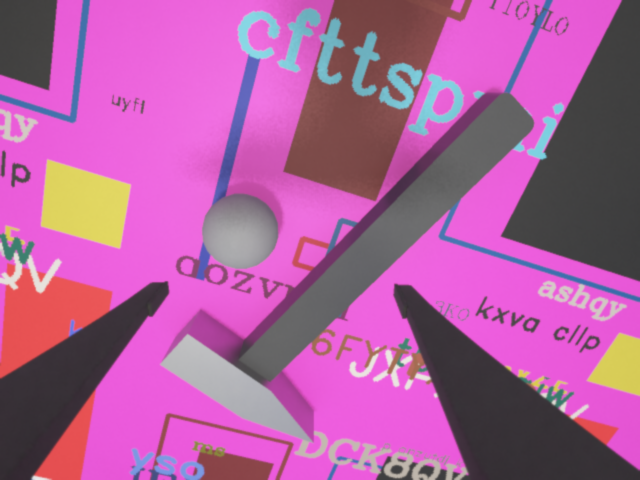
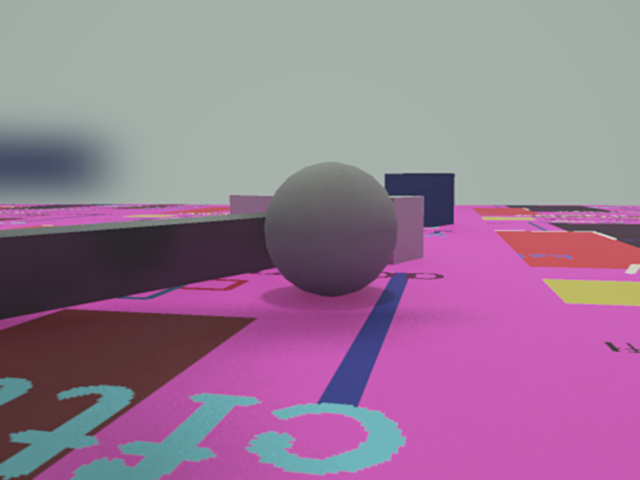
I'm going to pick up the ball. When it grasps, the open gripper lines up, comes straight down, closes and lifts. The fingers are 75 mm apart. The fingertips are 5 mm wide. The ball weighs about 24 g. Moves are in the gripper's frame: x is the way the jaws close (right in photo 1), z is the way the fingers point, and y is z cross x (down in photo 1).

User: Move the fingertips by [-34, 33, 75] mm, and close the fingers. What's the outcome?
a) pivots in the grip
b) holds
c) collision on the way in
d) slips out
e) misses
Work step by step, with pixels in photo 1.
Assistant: Open fingertips: [159, 277] and [300, 279]
Their height above the table: 43 mm
Way in: clear.
Between the pads: nothing. They close 9 mm short of it.
Answer: e
